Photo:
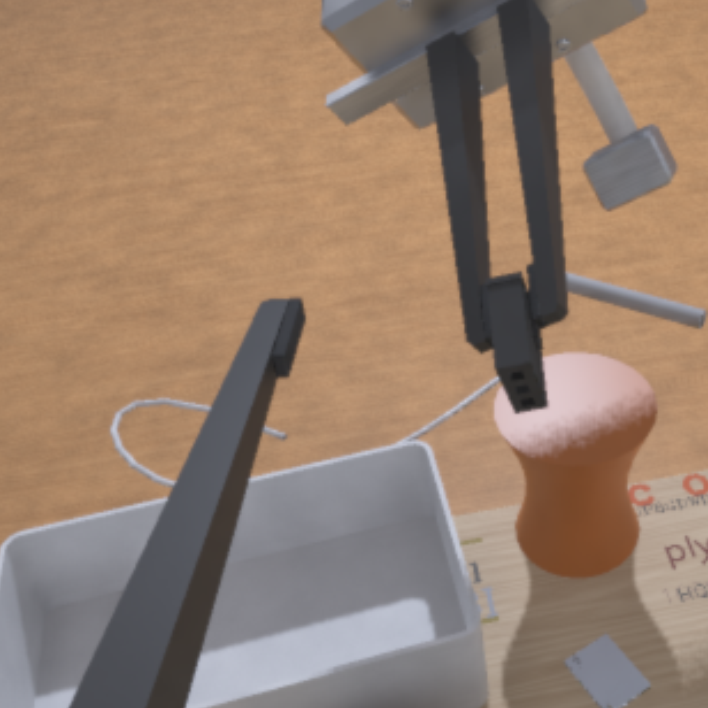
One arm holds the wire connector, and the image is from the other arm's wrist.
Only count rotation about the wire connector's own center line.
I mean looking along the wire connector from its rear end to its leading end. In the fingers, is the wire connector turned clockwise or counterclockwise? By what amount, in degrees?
counterclockwise, 17 degrees
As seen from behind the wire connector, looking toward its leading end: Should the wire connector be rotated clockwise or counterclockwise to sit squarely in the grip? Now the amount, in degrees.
clockwise, 17 degrees
